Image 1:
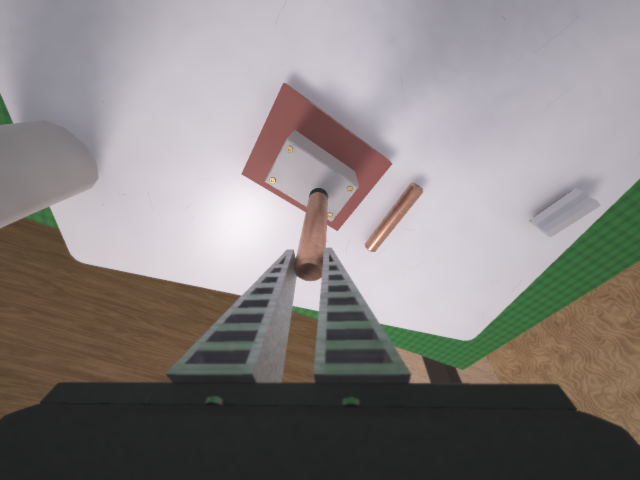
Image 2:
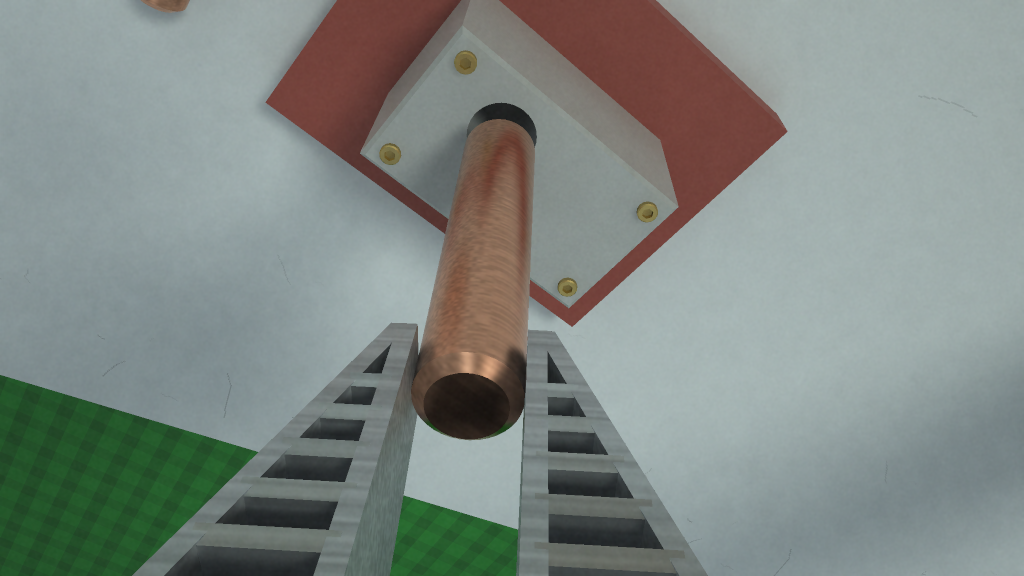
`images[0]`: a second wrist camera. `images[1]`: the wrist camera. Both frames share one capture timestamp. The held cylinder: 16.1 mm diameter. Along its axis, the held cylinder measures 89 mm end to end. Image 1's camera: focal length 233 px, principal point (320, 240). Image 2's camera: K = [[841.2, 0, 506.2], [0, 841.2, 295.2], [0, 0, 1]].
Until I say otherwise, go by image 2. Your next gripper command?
It's lined up and straight, so push it straight in.

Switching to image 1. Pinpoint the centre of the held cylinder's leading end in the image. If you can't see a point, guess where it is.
(318, 200)

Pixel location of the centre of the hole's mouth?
(318, 197)

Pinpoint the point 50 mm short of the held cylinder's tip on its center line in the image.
(314, 231)

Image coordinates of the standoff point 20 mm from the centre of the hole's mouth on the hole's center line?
(317, 207)

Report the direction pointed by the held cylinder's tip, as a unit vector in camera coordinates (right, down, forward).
[0.05, -0.55, 0.84]

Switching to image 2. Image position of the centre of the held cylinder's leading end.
(499, 149)

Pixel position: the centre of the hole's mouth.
(501, 136)

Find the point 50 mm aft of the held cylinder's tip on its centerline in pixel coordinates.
(485, 261)

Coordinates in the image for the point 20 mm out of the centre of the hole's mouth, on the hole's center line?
(497, 172)

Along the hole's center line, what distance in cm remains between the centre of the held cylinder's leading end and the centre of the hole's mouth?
0.73 cm

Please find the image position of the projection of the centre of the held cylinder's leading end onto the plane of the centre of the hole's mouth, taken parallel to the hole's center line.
(501, 136)

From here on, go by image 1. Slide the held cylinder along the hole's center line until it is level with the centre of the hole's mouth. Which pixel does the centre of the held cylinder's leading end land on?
(318, 197)
